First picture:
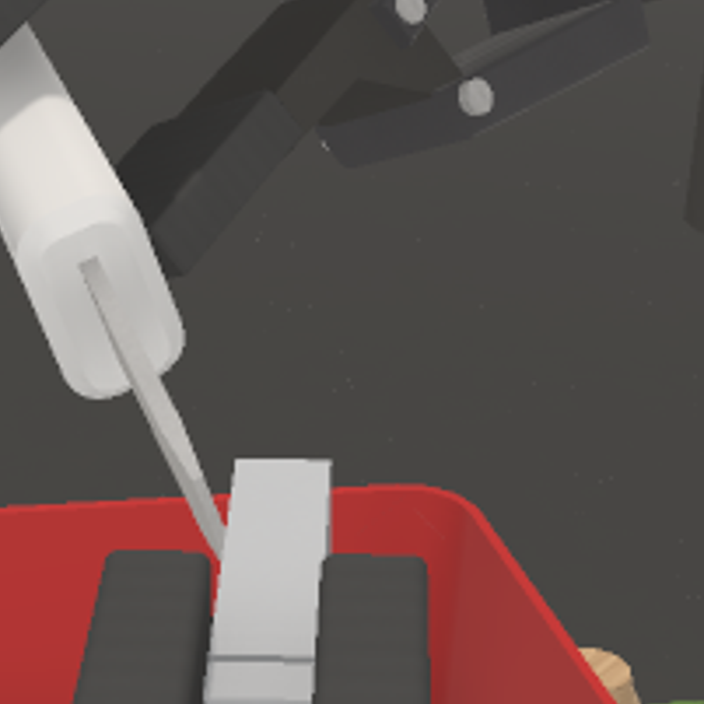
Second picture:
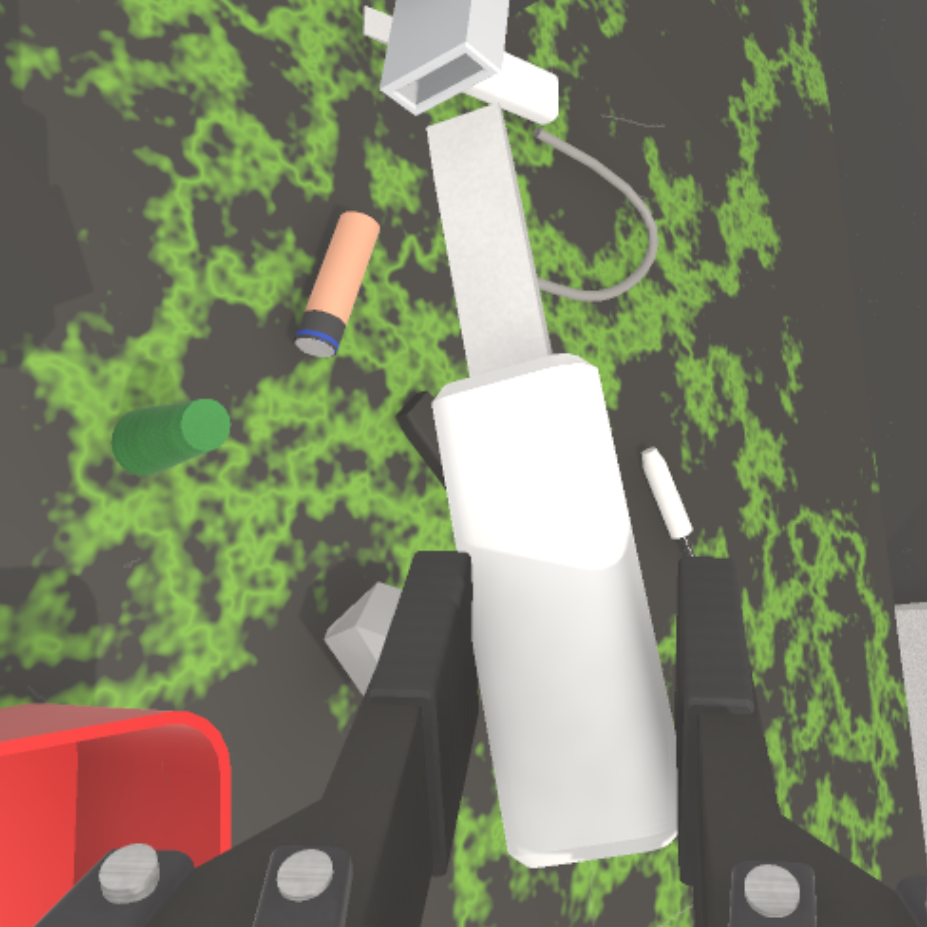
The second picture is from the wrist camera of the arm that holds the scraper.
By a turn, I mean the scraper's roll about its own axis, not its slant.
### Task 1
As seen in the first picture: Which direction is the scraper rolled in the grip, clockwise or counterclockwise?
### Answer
Clockwise
